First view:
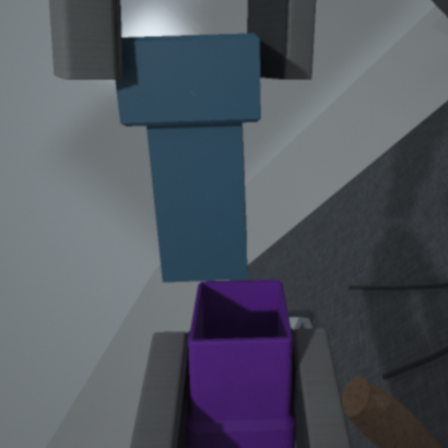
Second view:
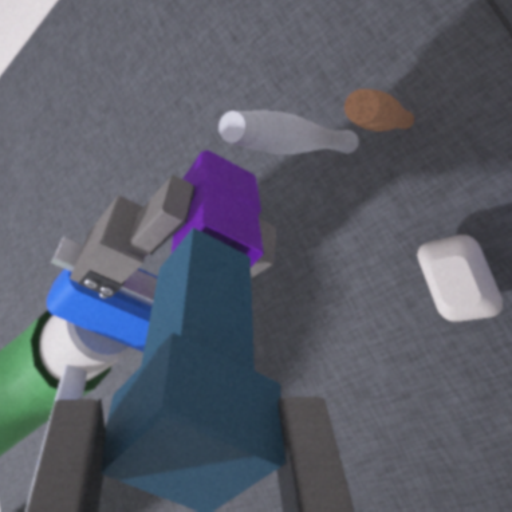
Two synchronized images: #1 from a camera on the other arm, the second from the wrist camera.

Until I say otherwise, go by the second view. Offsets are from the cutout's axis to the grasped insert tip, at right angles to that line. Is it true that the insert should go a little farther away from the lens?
Yes
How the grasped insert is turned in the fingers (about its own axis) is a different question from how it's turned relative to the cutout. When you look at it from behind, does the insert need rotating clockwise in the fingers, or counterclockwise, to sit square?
counterclockwise
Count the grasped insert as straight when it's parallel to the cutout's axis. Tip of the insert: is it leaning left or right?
Right.
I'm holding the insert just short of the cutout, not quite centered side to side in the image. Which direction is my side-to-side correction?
Rightward.
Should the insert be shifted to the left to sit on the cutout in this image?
No
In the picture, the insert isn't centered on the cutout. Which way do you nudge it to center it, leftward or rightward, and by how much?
Rightward, 4.2 mm
